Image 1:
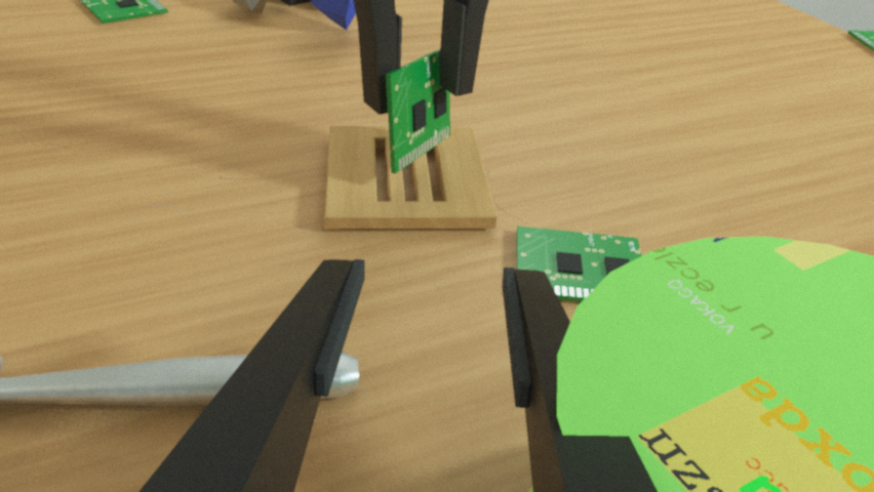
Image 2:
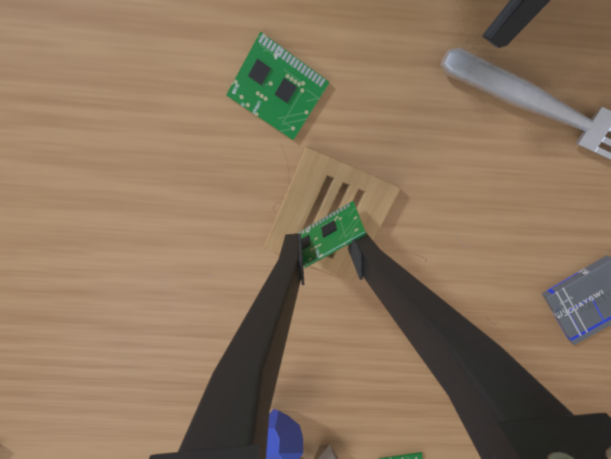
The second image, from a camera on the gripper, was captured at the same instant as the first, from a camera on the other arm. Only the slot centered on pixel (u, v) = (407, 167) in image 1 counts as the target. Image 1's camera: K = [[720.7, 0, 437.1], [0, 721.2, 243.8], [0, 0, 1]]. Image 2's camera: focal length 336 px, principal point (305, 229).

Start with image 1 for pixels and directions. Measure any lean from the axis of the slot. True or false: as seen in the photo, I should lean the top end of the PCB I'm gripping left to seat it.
False
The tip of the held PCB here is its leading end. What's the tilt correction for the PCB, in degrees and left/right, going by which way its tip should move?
5° left
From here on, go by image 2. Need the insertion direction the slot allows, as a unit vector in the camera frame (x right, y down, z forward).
[-0.03, -0.33, 0.94]
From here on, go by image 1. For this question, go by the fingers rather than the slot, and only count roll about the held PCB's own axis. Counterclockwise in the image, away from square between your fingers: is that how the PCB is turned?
Yes
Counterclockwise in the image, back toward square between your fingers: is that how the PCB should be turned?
No
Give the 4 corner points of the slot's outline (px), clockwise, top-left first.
(399, 138), (410, 138), (417, 200), (405, 200)
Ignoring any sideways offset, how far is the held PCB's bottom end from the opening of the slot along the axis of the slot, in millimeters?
4.5 mm
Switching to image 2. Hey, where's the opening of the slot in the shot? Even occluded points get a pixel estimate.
(330, 218)
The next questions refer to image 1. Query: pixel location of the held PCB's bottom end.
(422, 153)
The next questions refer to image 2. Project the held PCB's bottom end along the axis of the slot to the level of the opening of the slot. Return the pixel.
(320, 217)
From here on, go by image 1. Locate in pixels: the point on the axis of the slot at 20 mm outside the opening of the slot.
(410, 112)
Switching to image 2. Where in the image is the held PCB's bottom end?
(321, 220)
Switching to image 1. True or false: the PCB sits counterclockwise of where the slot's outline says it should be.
False.
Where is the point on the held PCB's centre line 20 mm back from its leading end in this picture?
(420, 94)
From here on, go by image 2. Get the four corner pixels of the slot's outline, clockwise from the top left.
(343, 182), (350, 185), (318, 252), (311, 250)
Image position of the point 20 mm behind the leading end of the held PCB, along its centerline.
(324, 240)
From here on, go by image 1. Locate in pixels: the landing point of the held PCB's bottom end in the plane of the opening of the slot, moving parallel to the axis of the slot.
(421, 165)
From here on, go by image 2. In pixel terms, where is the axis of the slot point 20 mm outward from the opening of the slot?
(334, 232)
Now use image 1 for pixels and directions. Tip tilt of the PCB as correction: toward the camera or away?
As correction, the tip should be tilted 8° away from the camera.
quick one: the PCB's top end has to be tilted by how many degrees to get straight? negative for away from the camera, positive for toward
+8°
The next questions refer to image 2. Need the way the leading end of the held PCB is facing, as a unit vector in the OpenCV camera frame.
[-0.04, -0.48, 0.87]
